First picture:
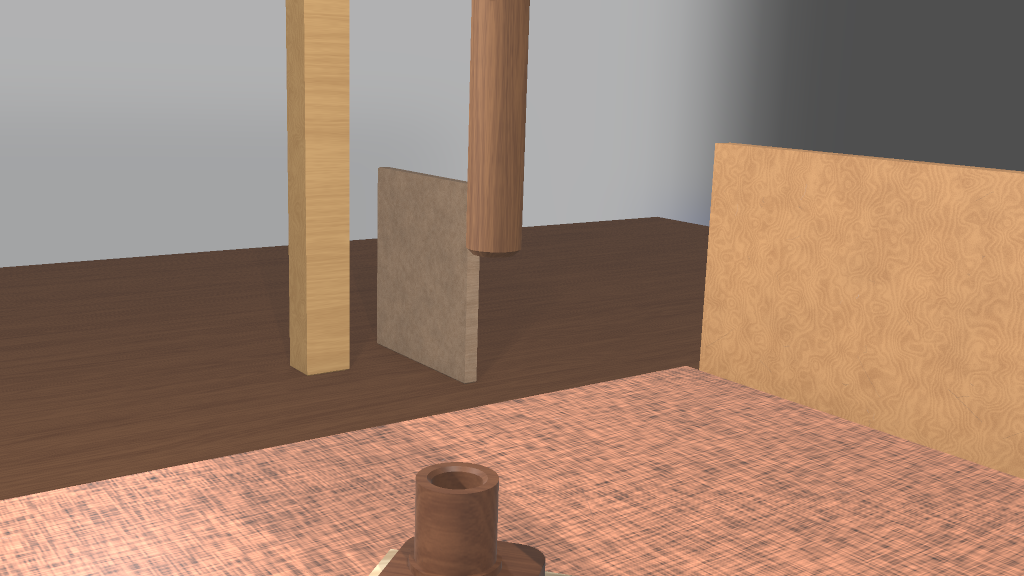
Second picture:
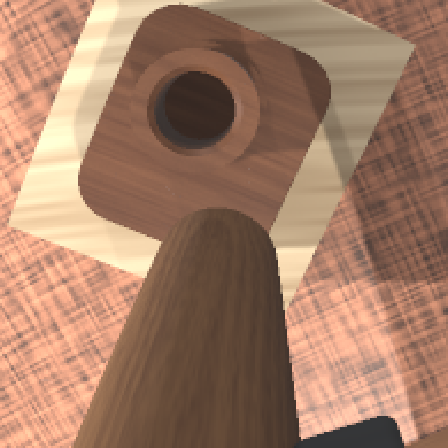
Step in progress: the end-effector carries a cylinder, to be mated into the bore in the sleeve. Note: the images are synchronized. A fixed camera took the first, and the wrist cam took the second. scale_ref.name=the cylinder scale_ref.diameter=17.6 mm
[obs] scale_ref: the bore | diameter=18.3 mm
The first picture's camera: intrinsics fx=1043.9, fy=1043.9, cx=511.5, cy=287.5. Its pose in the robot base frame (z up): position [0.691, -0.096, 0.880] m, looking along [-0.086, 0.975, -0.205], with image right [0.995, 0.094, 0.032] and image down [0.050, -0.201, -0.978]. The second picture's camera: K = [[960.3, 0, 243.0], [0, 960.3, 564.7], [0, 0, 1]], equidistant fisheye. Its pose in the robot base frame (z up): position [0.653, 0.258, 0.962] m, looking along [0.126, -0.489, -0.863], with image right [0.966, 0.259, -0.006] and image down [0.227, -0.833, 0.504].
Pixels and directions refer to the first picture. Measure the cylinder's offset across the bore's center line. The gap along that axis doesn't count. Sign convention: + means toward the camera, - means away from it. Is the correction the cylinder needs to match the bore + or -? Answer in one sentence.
The correction is -.
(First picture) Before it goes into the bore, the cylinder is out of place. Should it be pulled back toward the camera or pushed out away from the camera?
Pushed out
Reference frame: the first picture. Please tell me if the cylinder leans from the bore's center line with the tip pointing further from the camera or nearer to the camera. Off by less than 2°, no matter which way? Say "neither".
neither
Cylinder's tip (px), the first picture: (493, 253)
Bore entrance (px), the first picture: (457, 477)
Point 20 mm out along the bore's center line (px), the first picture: (458, 422)
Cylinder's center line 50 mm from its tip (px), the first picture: (498, 93)
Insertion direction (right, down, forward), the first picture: [-0.03, 0.98, 0.20]
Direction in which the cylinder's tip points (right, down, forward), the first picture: [-0.03, 0.98, 0.20]
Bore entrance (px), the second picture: (194, 110)
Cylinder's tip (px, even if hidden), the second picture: (217, 263)
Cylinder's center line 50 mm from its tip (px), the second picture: (201, 372)
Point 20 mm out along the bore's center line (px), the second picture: (189, 116)
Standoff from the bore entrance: 82 mm
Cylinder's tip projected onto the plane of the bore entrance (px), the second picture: (228, 188)
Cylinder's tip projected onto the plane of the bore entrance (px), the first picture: (486, 497)
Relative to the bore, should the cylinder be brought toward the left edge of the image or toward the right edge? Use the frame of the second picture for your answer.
It should be brought toward the left edge.
